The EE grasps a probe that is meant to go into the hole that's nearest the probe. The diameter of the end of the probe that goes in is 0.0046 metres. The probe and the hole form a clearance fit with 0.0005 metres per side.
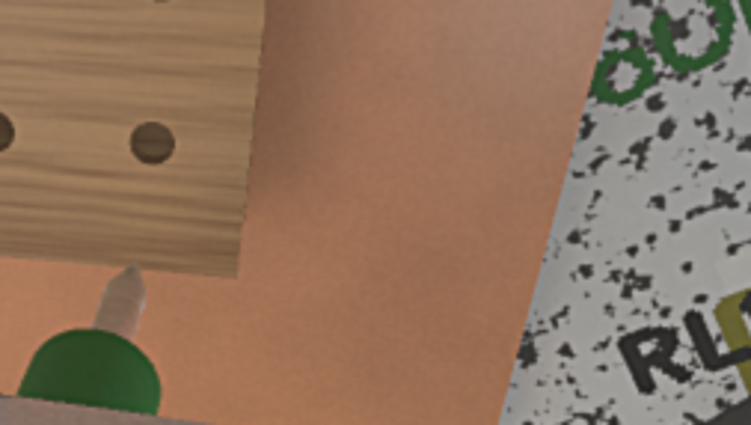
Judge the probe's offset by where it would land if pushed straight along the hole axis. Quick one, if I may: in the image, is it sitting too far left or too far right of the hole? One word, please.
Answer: right

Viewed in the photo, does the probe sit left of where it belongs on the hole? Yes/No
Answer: No

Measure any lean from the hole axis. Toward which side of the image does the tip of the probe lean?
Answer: Right

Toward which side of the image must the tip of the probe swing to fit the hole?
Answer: Left

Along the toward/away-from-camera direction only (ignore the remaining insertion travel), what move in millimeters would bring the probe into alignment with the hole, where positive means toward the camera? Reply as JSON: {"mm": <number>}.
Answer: {"mm": 5.5}

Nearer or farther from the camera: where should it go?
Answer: nearer
